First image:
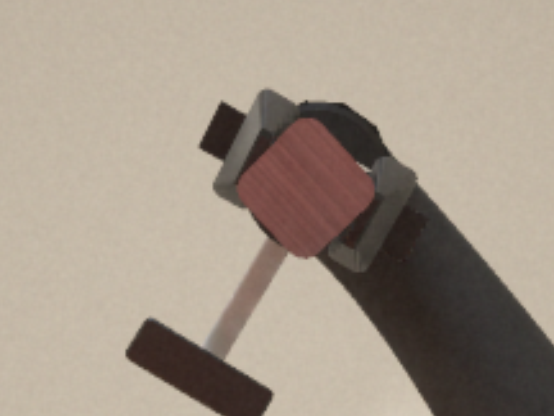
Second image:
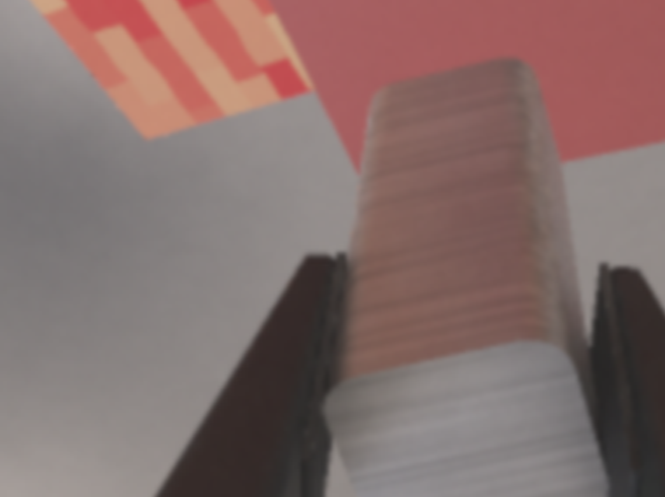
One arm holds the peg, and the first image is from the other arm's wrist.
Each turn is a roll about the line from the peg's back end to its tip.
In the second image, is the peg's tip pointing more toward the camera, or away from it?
Away

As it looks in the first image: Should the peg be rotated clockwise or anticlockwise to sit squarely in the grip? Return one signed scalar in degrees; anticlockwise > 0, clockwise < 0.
18

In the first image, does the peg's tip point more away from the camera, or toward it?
Toward

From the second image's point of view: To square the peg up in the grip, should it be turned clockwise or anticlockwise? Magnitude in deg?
18° clockwise

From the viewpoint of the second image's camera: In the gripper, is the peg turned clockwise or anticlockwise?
Anticlockwise
